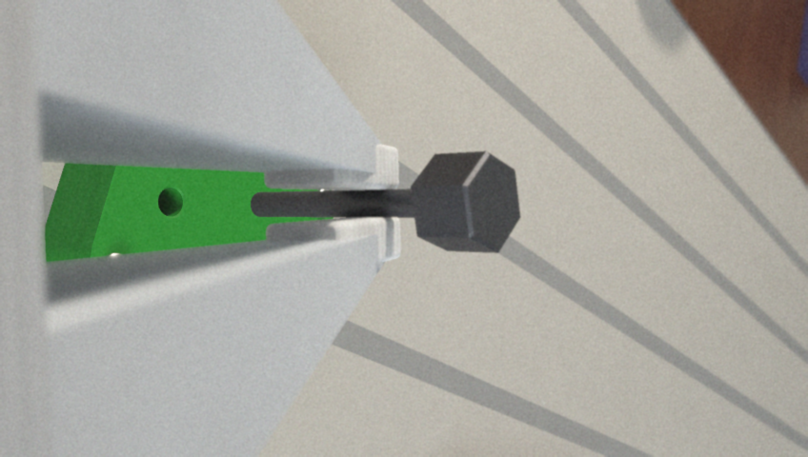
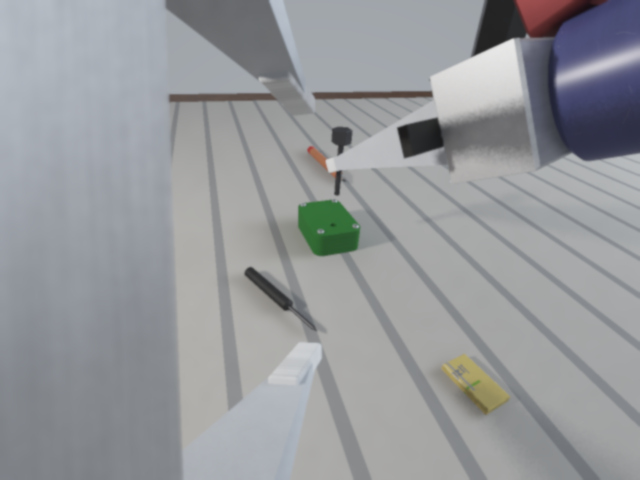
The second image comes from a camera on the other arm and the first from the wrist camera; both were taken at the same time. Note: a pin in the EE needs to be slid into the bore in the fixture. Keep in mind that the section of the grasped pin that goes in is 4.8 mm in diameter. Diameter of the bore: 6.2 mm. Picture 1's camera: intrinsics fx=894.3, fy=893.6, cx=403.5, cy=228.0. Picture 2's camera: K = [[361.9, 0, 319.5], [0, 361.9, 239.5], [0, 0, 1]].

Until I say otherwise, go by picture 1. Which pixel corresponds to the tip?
(260, 204)
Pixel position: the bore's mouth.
(171, 202)
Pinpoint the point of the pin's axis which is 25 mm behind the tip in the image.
(354, 203)
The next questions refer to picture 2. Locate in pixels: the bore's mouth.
(333, 224)
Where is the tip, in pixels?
(336, 194)
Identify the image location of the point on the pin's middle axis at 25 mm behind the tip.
(339, 166)
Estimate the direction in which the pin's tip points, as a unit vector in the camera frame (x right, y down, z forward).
[-0.05, 0.84, 0.54]
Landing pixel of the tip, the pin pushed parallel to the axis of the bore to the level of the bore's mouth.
(334, 224)
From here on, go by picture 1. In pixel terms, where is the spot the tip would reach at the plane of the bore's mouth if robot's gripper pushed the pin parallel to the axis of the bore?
(171, 207)
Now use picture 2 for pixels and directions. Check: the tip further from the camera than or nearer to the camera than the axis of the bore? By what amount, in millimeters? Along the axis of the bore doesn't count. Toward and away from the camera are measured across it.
0.7 mm further
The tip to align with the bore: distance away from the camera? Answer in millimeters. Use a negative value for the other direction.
-0.7
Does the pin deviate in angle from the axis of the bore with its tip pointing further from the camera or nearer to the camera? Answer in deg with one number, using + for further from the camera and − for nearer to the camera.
-0.6
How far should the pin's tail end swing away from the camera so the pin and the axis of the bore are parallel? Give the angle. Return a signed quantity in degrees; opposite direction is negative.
-0.6
